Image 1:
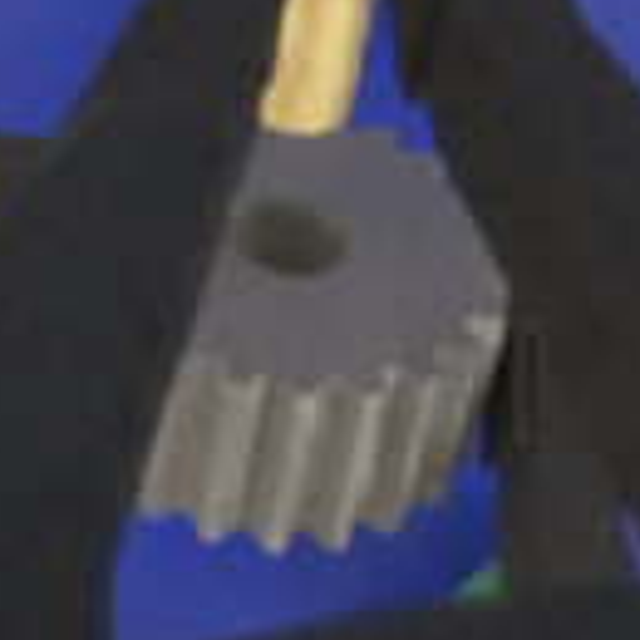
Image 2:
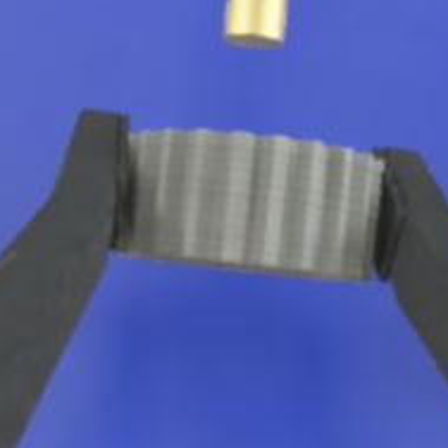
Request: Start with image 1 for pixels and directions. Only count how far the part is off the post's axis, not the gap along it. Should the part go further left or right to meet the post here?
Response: left

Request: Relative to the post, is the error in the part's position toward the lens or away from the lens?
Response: Away from the lens
